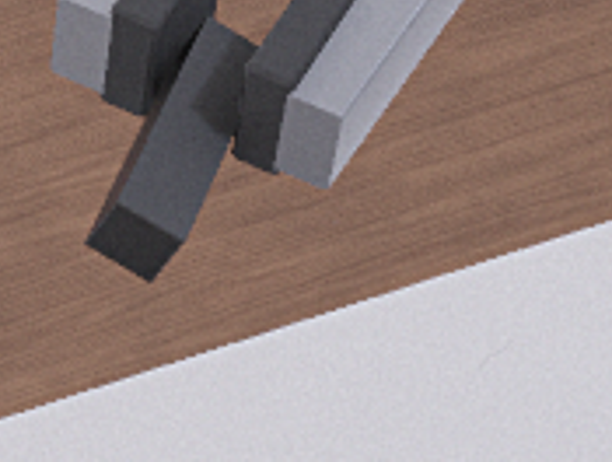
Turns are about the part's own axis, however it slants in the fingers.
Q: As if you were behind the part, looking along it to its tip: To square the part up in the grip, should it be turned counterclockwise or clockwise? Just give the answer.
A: Clockwise
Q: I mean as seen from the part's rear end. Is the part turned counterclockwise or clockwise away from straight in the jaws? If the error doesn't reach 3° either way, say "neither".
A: Counterclockwise
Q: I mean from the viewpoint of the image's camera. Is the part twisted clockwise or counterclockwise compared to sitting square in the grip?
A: Clockwise
